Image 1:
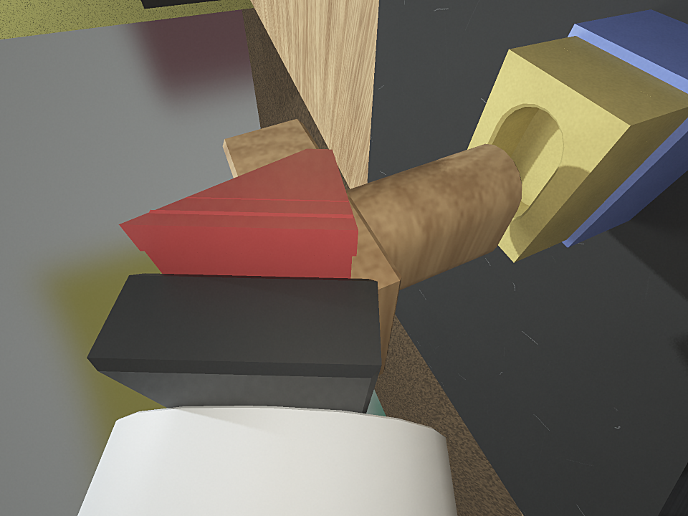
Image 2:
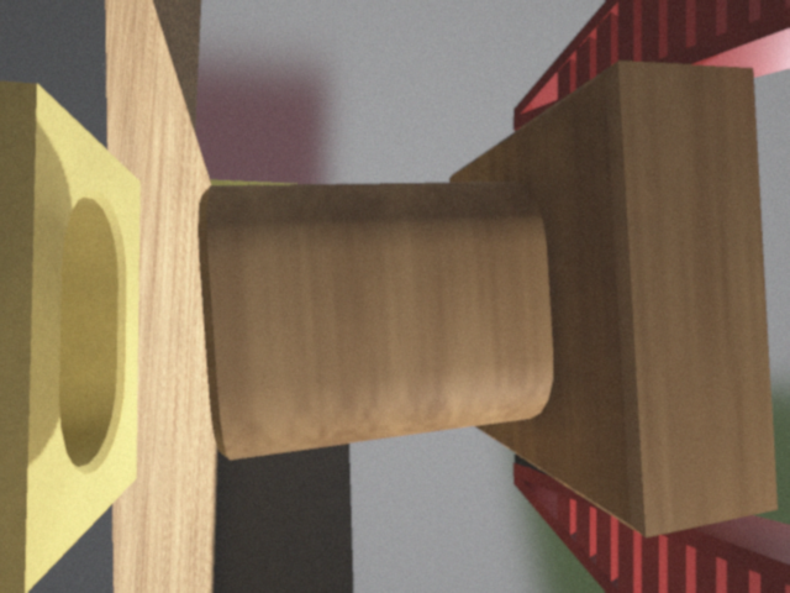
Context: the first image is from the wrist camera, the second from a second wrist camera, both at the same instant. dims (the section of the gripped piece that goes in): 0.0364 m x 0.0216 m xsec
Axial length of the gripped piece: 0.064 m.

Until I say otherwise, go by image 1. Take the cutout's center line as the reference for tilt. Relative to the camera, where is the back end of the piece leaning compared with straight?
Away from the camera
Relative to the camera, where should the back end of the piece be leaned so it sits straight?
Toward the camera
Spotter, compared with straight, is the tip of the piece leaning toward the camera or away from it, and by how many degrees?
Toward the camera, 4.0°
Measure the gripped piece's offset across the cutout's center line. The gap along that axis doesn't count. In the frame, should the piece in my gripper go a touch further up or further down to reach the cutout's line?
up
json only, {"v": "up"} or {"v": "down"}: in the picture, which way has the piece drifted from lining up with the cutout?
{"v": "down"}
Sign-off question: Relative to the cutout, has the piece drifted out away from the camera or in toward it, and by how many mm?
In toward the camera, 4 mm
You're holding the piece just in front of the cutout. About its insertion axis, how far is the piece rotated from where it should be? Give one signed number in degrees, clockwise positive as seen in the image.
-2.8°
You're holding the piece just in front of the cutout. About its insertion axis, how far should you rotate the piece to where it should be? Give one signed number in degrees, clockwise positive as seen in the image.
+2.8°
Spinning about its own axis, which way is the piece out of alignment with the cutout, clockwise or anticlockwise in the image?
It's out anticlockwise.
